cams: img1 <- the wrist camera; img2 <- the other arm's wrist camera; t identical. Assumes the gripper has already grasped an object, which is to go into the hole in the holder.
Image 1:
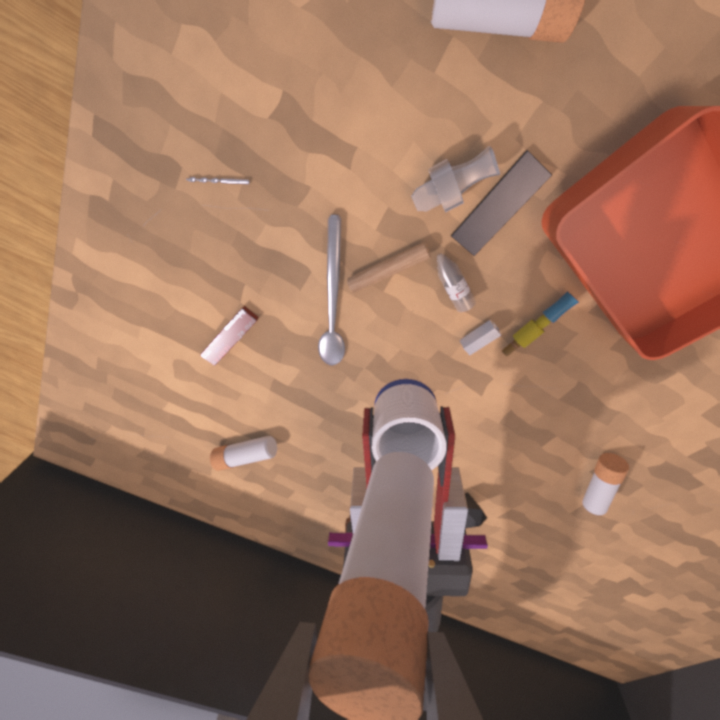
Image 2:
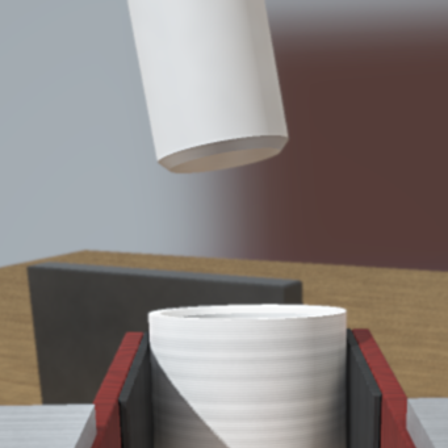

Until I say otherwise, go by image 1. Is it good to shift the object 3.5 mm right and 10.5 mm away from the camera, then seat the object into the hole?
Not yet. Swing the object's back end 9° right and 3° away from the camera, pivoting on its tip. Then make that move, and push it straight in.

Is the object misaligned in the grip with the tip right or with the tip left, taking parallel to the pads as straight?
right
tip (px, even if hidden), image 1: (403, 474)
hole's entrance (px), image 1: (408, 448)
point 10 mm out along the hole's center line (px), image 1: (409, 461)
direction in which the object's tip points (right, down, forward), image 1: [0.23, -0.40, 0.89]
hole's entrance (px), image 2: (247, 311)
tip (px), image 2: (225, 161)
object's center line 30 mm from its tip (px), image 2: (198, 11)
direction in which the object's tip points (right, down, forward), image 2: [0.18, 0.98, 0.10]
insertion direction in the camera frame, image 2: [0.02, 0.99, 0.14]
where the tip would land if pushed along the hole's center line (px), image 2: (228, 308)
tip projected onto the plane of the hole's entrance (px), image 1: (401, 432)
